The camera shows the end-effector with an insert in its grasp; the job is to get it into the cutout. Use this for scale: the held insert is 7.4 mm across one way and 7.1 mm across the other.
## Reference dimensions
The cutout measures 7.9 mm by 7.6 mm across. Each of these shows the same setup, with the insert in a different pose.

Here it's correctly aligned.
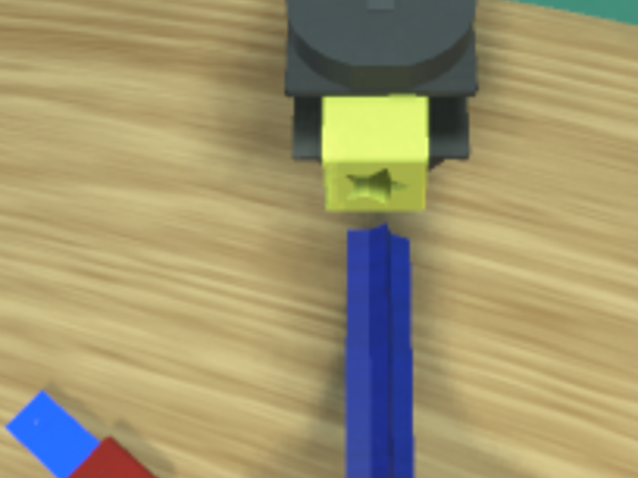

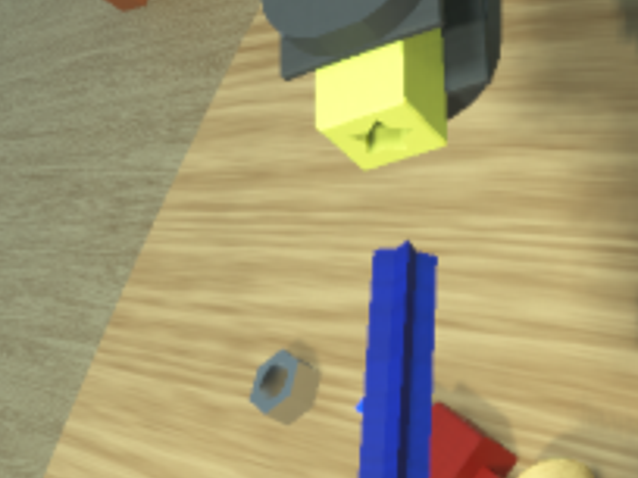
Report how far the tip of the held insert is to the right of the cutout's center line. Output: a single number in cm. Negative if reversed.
0.21
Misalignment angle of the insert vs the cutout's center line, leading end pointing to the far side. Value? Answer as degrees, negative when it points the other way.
7
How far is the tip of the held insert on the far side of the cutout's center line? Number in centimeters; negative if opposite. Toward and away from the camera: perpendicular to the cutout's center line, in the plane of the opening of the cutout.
0.13
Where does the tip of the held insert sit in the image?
[404, 258]

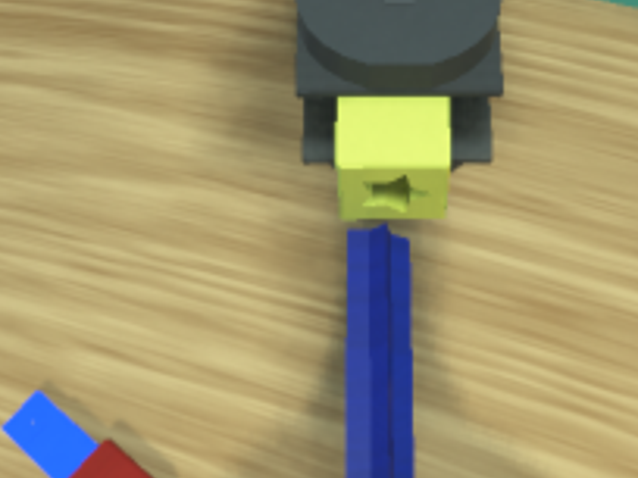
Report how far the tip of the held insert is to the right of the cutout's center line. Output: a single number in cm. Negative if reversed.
-0.20
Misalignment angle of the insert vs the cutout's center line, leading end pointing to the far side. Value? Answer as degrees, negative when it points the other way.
1
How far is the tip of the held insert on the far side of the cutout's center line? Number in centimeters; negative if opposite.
0.79
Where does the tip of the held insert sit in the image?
[375, 239]

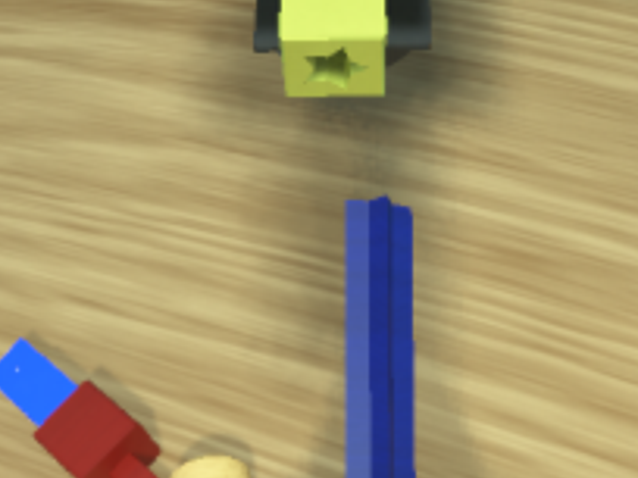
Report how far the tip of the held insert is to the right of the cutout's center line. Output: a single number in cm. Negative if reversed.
0.47
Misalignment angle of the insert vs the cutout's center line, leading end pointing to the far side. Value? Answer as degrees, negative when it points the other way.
-10
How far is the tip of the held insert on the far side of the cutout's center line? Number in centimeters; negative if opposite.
-0.05
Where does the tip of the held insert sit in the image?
[375, 208]

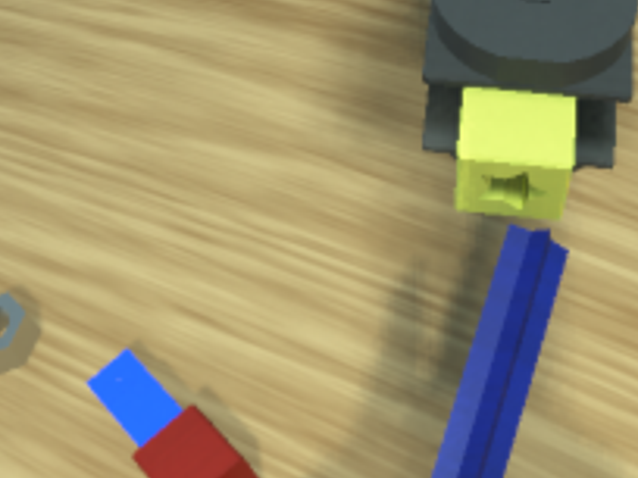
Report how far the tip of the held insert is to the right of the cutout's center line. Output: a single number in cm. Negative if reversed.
0.29
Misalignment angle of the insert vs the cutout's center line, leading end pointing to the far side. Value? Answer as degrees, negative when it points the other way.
-2
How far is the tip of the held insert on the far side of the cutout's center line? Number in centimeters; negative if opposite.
0.70
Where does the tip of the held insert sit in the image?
[535, 240]

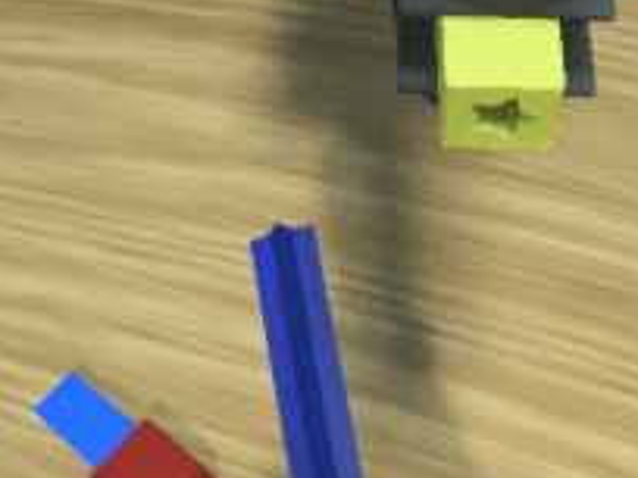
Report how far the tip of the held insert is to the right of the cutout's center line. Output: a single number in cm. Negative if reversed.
-2.32
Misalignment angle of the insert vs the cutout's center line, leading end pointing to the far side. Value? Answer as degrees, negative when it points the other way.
-3
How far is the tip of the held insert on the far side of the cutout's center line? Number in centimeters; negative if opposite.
1.52
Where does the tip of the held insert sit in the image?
[284, 237]

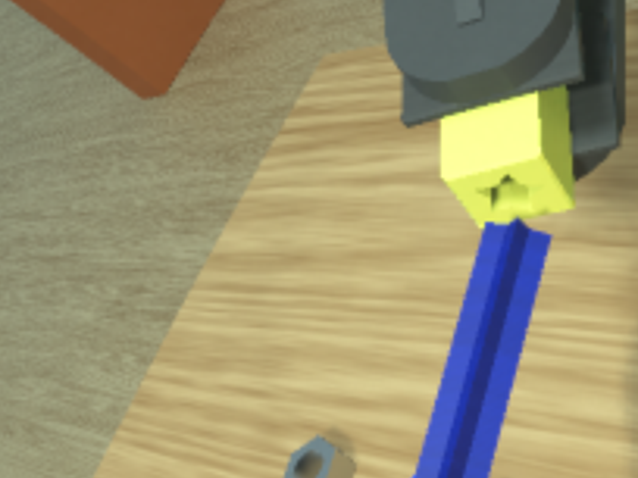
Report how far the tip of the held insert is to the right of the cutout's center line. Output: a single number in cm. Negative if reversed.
0.09
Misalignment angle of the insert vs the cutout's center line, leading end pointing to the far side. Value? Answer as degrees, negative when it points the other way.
-8
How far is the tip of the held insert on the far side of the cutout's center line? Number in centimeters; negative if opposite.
-0.19
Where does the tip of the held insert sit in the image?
[519, 233]

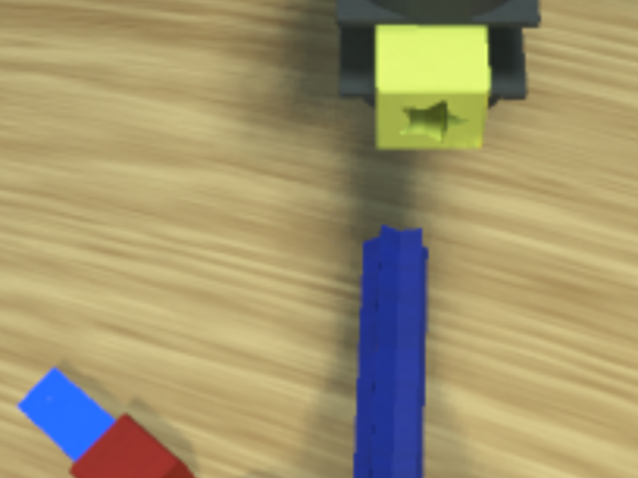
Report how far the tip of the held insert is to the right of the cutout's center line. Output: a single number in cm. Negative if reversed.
-0.41
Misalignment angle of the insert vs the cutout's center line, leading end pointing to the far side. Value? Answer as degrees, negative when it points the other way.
0
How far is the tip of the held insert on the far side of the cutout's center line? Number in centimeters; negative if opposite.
1.07
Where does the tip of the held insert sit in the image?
[397, 240]
